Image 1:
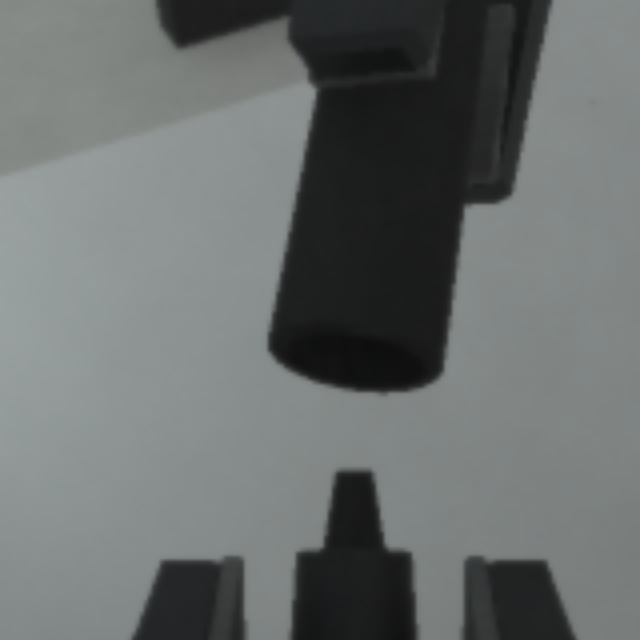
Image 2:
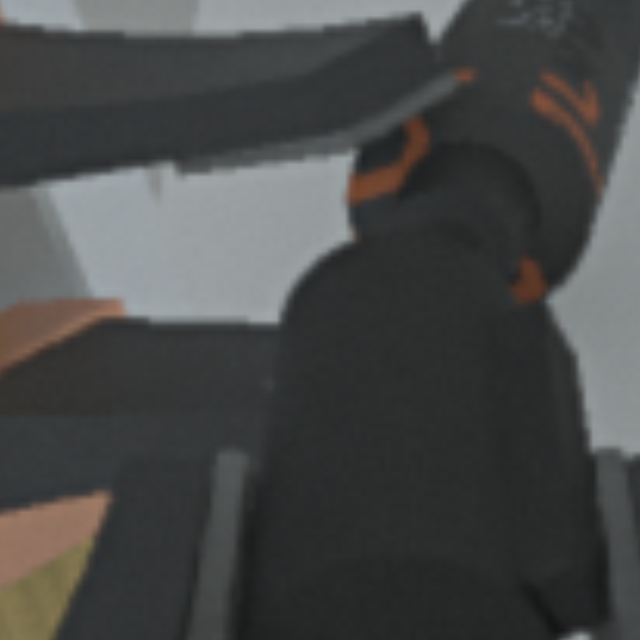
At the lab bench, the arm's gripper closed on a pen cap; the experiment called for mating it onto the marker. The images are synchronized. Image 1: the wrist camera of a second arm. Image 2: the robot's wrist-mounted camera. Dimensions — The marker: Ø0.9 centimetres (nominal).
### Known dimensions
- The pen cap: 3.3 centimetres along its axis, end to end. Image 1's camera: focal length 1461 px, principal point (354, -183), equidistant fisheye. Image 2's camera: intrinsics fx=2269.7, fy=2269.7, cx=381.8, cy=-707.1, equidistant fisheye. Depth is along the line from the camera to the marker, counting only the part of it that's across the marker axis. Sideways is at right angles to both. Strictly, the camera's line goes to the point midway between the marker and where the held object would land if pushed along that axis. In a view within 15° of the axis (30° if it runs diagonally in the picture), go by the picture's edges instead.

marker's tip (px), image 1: (354, 472)
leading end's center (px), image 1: (354, 362)
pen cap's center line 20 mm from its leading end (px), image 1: (392, 130)
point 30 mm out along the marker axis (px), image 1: (354, 94)
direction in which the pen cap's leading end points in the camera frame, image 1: [-0.15, 0.73, -0.67]
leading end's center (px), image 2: (401, 338)
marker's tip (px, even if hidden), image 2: (427, 287)
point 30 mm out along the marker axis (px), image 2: (312, 507)
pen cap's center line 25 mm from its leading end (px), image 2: (398, 588)
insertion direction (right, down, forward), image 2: [0.18, 0.09, 0.98]
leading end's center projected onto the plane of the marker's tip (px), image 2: (427, 287)
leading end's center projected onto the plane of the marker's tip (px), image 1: (354, 472)
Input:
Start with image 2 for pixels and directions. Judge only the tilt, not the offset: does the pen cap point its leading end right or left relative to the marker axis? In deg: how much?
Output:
left, 11°
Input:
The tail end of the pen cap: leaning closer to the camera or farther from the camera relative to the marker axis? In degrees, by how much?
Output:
farther, 1°
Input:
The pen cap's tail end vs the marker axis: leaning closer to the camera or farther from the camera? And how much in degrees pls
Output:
farther, 1°
